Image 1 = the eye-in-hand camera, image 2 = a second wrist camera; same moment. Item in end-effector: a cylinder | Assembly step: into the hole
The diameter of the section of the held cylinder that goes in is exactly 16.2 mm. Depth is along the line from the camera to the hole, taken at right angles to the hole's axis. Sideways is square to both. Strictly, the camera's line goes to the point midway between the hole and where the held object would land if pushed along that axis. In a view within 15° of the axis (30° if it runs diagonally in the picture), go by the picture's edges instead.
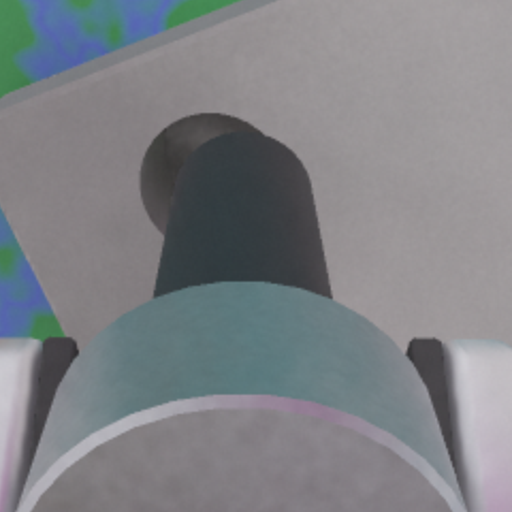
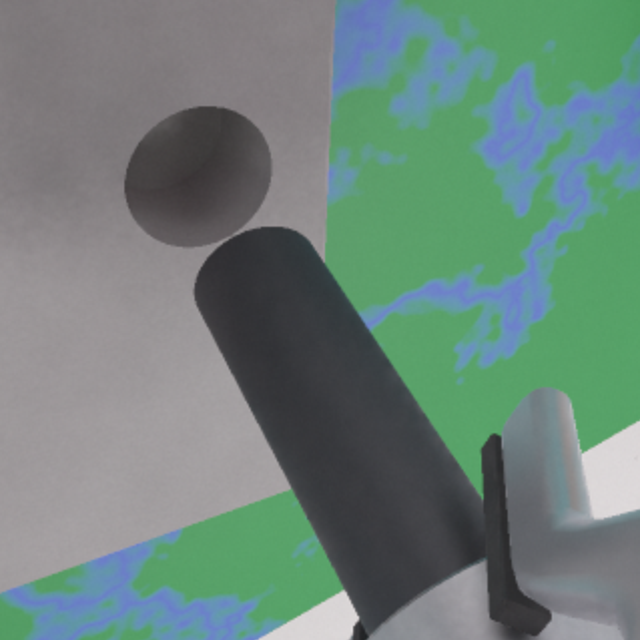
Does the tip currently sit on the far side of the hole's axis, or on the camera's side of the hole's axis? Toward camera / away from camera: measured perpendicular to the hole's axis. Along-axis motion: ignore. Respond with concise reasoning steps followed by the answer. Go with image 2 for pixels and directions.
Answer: Image 2: tip at [251, 270], hole at [201, 179]
Image 1: tip at [242, 194], hole at [213, 187]
Let g be the gap along the axis, d the offset away from image 2's camera, and s the offset to the right in image 2
s ≈ -2.4 mm
In image 2 it looks 12.1 mm out along the axis: 0.56 g + 0.83 d + 0.01 s = 12.1
In image 1 it looks -0.8 mm out along the axis: 0.34 g - 0.92 d - 0.18 s = -0.8
Solving: g = 12.7 mm, d = 6.0 mm
Final answer: Far side
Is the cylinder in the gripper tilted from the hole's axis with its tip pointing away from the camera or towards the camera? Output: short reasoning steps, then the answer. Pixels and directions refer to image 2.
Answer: If it were straight, the cylinder would be seen about 40° from end-on
It's seen about 44° from end-on
Its back end leans 44 - 40 = 4° away from the camera, so its tip points towards the camera
Final answer: Towards
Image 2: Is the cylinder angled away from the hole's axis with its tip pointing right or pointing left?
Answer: Right
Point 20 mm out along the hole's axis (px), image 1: [186, 242]
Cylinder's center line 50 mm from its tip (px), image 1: [242, 419]
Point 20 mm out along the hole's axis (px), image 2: [267, 258]
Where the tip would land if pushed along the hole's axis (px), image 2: [212, 221]
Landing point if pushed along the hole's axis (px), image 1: [255, 163]
